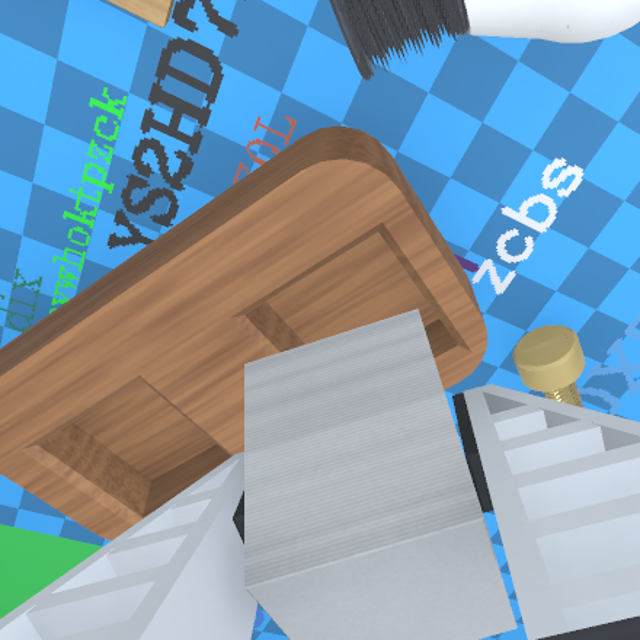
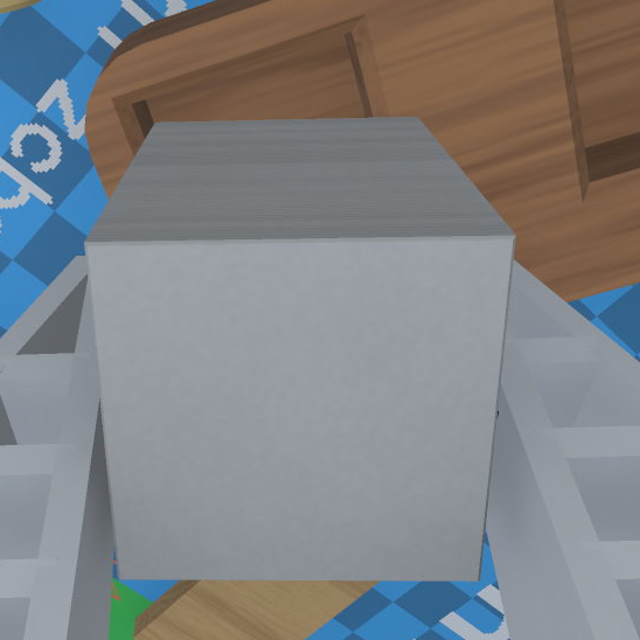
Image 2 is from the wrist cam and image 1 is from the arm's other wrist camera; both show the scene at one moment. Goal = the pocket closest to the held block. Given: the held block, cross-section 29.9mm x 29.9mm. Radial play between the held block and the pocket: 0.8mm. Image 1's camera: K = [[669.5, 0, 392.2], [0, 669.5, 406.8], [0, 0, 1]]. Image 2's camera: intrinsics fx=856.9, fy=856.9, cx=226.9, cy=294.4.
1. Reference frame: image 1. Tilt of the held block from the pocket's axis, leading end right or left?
left
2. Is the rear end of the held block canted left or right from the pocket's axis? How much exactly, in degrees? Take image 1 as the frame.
4° right
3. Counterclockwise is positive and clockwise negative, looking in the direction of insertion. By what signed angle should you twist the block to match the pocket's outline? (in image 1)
+16°
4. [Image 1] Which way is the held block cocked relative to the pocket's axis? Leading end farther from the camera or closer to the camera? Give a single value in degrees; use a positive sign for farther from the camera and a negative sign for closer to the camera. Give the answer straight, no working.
-4
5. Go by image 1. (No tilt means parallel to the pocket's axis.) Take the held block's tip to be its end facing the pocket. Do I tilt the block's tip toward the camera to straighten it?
No.
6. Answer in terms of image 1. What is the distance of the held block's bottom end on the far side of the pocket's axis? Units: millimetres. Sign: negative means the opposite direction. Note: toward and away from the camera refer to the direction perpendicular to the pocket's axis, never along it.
-1.0
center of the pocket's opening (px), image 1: x=355, y=336
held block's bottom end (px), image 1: x=357, y=397
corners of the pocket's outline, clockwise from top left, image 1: x=243, y=320, x=378, y=236, x=459, y=350, x=336, y=417
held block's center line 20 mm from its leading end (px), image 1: x=372, y=483
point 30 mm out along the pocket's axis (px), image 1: x=364, y=437
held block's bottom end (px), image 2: x=285, y=242
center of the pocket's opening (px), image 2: x=273, y=177
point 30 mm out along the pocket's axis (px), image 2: x=288, y=267
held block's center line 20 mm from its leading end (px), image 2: x=289, y=308
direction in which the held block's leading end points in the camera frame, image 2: [0.04, -0.39, 0.92]
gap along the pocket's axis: 20.6 mm
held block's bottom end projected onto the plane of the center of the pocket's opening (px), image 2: x=275, y=184
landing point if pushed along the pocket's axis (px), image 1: x=352, y=332
